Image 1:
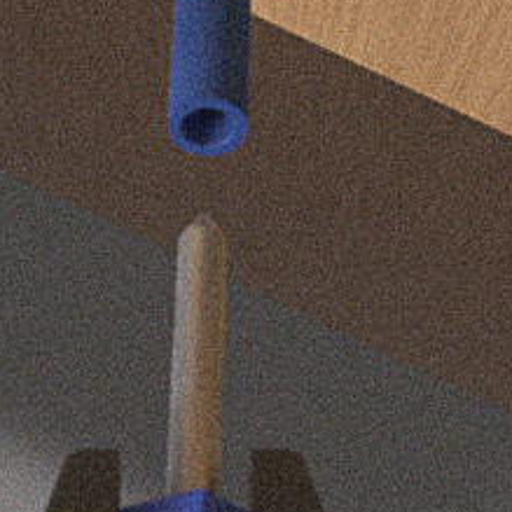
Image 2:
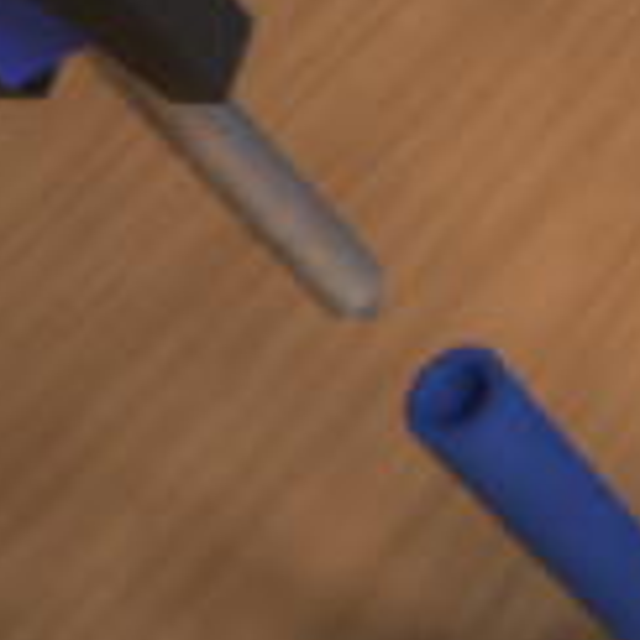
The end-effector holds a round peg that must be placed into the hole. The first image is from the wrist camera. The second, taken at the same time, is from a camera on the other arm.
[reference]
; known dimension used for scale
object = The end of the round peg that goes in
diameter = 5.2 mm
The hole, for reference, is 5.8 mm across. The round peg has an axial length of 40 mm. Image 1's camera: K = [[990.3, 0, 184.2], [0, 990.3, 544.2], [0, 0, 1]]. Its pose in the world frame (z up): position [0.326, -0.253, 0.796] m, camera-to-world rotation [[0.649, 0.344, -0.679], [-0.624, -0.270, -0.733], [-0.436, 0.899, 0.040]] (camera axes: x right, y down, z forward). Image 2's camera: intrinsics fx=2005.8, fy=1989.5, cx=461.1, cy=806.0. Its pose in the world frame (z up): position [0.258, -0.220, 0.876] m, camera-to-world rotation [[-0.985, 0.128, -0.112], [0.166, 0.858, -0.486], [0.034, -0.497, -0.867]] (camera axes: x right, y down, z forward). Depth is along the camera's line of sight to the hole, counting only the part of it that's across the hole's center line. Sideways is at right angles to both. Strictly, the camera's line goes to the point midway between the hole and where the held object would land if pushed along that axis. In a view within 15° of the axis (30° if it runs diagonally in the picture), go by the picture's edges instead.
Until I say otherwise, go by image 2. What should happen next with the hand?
It's lined up and straight, so slide it straight in.

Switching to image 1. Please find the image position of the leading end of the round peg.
[204, 217]

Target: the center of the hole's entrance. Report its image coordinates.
[207, 128]

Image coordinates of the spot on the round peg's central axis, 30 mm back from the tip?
[193, 475]

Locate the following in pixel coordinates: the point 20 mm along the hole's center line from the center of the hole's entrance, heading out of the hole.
[201, 283]

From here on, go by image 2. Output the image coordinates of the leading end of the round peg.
[373, 310]

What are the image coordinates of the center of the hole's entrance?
[452, 394]

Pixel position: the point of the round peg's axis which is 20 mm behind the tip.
[215, 138]

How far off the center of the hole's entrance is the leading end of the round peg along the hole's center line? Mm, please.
11.8 mm

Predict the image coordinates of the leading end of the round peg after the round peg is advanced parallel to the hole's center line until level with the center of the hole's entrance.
[452, 395]

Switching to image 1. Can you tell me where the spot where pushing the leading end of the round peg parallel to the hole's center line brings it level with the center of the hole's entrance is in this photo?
[207, 127]
